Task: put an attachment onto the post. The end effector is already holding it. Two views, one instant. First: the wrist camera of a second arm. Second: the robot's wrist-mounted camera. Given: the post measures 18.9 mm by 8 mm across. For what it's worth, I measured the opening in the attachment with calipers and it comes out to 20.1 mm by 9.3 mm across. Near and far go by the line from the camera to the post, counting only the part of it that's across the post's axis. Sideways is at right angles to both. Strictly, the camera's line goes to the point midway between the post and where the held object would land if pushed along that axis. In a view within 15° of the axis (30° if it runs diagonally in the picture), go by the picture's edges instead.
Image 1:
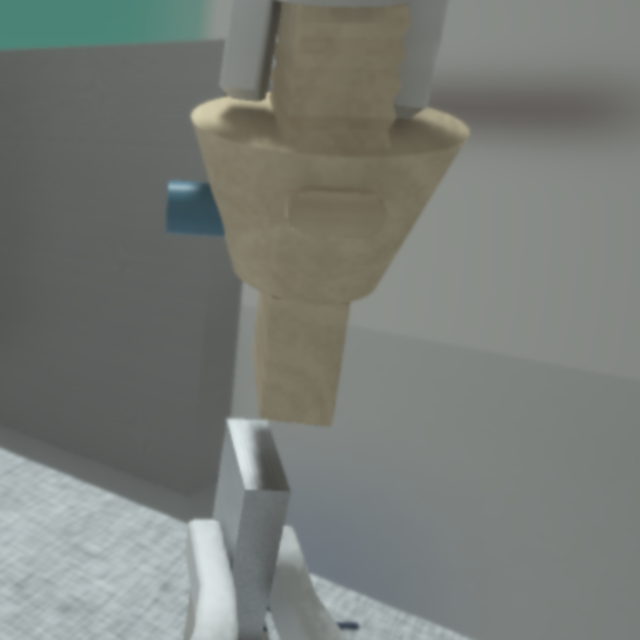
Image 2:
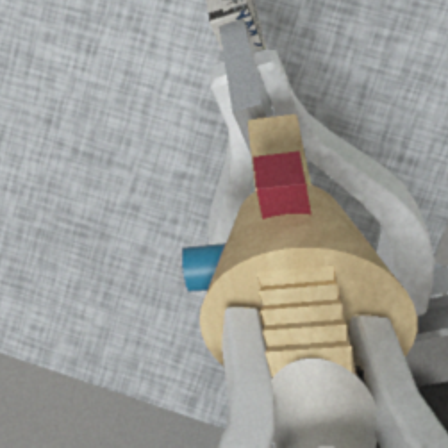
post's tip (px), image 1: [257, 452]
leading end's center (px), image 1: [288, 386]
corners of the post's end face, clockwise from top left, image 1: [227, 418], [267, 420], [290, 491], [245, 489]
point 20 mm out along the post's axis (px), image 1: [271, 367]
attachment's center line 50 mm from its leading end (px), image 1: [321, 126]
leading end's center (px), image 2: [278, 152]
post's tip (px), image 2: [257, 133]
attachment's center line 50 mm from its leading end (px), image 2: [305, 320]
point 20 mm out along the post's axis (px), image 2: [267, 188]
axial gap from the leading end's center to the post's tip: 1.30 cm
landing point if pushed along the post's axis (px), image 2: [271, 118]
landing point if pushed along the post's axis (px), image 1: [278, 440]
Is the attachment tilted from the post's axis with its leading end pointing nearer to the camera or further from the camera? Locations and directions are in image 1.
nearer
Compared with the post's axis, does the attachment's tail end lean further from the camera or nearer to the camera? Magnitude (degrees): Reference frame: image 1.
further, 3 degrees
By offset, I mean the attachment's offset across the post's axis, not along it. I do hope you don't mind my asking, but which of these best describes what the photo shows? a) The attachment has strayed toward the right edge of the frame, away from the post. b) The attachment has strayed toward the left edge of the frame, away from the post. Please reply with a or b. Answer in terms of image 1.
a
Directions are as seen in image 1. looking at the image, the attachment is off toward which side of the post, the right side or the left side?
the right side
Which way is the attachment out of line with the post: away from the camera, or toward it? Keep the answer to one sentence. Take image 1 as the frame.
It is out of line away from the camera.
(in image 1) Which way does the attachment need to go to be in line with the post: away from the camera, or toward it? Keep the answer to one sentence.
It needs to go toward the camera.
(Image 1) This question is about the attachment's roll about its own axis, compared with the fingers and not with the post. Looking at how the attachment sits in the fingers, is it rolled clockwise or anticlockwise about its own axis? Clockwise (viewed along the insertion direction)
anticlockwise
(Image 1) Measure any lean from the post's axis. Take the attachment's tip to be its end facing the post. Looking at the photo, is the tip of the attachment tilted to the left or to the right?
To the right.
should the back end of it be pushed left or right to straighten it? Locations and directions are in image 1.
right
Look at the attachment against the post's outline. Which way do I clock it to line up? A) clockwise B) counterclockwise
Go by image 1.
B
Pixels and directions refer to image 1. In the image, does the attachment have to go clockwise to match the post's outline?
No.
